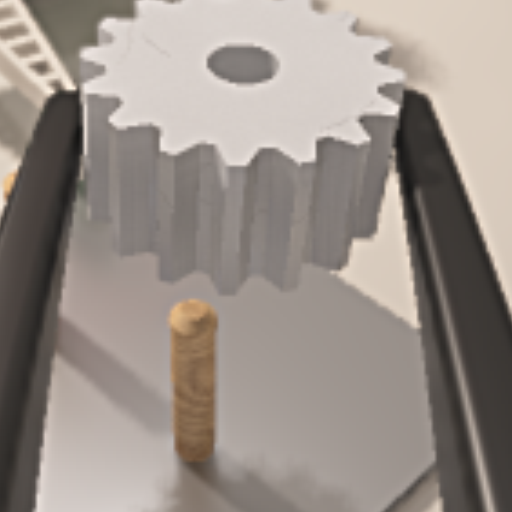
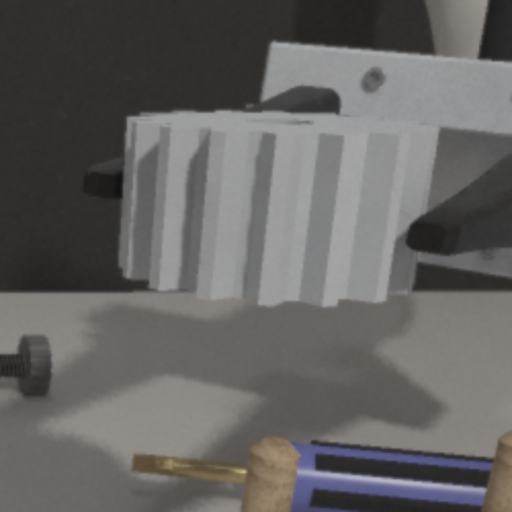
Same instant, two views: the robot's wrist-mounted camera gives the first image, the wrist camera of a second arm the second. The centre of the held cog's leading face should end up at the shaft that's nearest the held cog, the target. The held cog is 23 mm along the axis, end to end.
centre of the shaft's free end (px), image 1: x=193, y=309
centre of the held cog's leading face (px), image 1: x=234, y=188
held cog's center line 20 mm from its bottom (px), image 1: x=242, y=79
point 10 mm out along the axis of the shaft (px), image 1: x=193, y=268
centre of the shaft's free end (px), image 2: x=276, y=441
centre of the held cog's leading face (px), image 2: x=262, y=273
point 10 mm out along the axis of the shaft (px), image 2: x=285, y=383
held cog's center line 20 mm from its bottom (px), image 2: x=277, y=140
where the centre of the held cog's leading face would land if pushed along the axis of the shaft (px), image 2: x=238, y=434
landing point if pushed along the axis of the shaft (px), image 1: x=230, y=307

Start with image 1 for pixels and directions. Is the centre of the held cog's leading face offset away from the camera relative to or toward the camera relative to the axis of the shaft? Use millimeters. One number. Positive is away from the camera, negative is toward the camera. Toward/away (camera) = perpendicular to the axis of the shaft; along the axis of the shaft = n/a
+0.6

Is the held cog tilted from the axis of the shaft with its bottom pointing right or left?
left

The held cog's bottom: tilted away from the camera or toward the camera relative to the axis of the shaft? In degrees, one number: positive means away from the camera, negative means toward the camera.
-1

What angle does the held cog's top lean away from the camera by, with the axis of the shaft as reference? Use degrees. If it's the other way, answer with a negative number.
+1

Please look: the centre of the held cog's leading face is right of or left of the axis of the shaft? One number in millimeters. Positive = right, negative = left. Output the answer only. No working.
+6.2
